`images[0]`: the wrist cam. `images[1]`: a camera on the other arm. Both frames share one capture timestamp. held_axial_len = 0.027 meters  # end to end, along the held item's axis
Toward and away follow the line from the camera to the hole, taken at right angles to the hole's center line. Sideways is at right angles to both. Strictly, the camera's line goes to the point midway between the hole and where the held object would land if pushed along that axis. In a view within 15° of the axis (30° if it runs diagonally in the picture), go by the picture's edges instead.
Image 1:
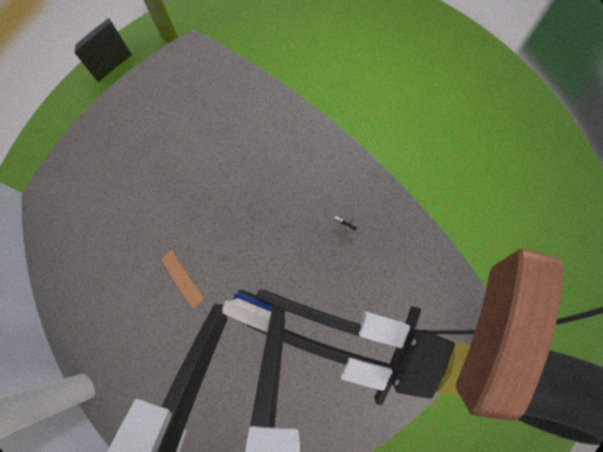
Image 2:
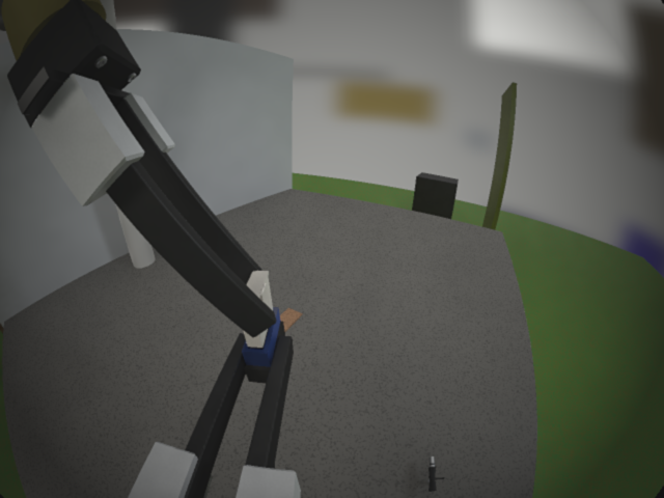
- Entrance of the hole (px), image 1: [253, 310]
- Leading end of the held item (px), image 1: [254, 311]
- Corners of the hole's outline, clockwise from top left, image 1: [236, 297], [275, 313], [271, 323], [232, 307]
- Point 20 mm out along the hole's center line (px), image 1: [247, 314]
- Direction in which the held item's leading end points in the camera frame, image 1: [0.03, 0.23, 0.97]
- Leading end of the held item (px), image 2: [261, 326]
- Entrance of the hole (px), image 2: [261, 327]
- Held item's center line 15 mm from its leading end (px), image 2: [256, 306]
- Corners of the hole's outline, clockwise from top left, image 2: [260, 309], [273, 309], [263, 349], [247, 348]
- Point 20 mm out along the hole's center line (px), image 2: [255, 300]
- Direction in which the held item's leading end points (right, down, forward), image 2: [0.00, 0.90, 0.44]
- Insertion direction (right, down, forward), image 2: [0.00, 0.90, 0.44]
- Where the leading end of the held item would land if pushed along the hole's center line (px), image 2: [261, 329]
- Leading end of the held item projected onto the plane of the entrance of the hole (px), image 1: [255, 310]
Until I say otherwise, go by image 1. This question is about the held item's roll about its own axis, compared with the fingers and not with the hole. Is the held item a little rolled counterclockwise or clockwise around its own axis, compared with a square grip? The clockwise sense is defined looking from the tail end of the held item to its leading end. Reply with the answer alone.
Clockwise
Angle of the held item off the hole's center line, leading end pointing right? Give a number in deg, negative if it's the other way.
0.0
